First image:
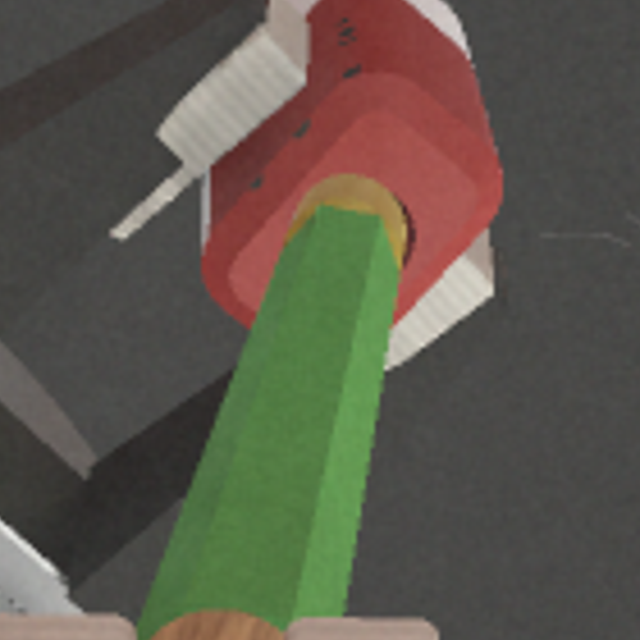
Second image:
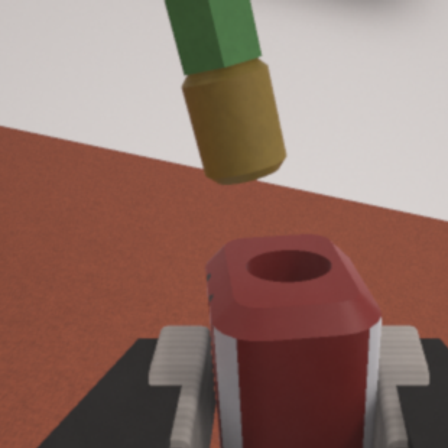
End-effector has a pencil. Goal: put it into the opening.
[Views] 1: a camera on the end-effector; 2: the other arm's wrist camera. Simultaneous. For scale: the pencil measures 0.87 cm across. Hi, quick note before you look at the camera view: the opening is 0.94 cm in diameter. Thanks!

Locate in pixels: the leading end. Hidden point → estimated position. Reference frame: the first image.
(349, 229)
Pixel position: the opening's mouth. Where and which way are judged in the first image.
(357, 237)
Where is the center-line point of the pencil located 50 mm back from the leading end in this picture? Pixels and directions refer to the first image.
(295, 427)
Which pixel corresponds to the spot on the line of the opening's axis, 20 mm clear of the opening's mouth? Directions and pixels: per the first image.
(371, 344)
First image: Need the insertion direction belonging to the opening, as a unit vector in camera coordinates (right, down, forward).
[-0.04, -0.59, 0.80]
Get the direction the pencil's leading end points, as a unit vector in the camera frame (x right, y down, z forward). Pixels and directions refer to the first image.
[0.07, -0.45, 0.89]
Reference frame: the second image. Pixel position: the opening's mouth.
(288, 265)
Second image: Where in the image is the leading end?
(248, 174)
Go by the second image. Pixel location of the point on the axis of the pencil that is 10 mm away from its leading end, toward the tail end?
(223, 71)
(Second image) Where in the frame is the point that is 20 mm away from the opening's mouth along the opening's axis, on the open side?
(286, 62)
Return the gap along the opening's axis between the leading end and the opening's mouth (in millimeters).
9 mm
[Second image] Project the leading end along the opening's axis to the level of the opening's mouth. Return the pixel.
(251, 258)
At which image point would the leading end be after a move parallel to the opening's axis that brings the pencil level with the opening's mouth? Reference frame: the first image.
(344, 184)
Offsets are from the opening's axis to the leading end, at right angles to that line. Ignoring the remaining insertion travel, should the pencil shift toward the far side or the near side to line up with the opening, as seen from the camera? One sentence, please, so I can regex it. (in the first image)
It should shift toward the far side.
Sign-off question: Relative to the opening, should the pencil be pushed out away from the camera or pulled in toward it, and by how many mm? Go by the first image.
Out away from the camera, 5 mm
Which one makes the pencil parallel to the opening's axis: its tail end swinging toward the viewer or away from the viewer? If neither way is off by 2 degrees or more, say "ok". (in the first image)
away
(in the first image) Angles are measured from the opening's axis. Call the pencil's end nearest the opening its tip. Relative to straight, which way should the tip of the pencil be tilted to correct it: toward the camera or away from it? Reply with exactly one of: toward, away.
toward
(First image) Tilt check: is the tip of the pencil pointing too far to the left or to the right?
right
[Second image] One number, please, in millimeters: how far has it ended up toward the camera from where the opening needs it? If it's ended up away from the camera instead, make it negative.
-2 mm
